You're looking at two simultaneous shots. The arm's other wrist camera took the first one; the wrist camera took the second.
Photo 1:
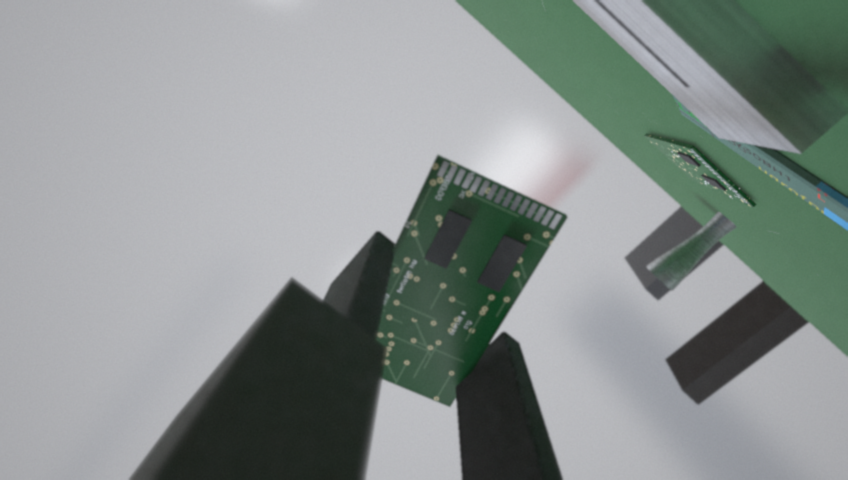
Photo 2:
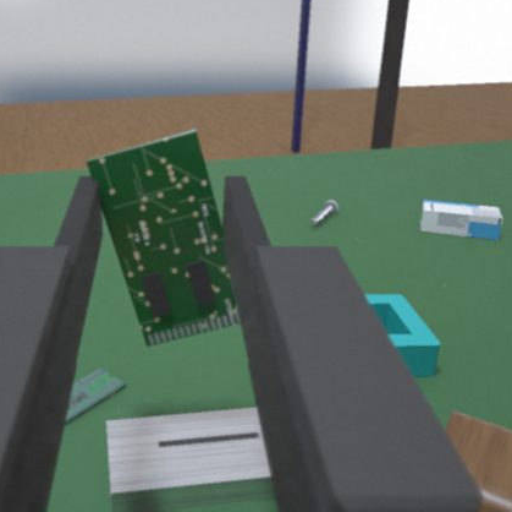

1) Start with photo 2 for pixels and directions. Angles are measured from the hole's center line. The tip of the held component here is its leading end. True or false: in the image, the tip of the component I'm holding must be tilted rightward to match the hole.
False

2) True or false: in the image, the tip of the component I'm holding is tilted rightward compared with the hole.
True

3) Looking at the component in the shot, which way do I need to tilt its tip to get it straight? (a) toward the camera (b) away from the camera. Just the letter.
b

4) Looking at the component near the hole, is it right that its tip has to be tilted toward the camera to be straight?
No

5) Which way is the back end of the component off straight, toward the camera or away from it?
Away from the camera, by 1.7°.

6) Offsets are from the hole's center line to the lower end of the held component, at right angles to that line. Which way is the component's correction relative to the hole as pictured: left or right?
Right

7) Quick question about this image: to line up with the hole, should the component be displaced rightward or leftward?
It should be displaced rightward.

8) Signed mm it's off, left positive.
5 mm

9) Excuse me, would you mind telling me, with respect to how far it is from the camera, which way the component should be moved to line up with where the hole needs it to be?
Nearer the camera

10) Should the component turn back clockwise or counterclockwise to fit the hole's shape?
counterclockwise

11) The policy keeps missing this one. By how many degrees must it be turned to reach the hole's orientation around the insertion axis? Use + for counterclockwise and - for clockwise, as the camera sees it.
7.4°
